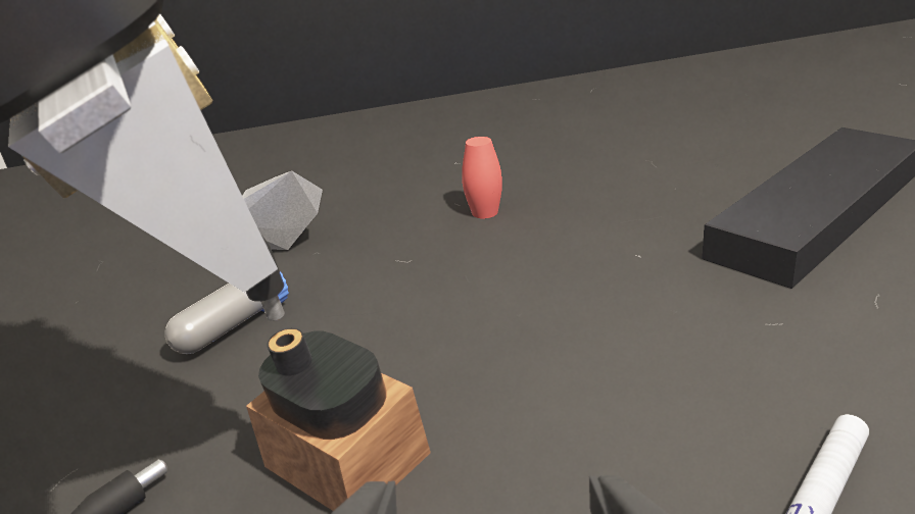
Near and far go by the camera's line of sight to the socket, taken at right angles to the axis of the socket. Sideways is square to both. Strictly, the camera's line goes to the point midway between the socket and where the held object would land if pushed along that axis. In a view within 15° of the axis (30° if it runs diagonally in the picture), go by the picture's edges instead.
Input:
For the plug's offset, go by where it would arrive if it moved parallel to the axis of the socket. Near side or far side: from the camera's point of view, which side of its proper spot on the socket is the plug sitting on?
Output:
Far side

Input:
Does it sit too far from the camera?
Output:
Yes.

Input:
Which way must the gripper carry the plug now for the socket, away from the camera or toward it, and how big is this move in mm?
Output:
Toward the camera, 2.2 mm.
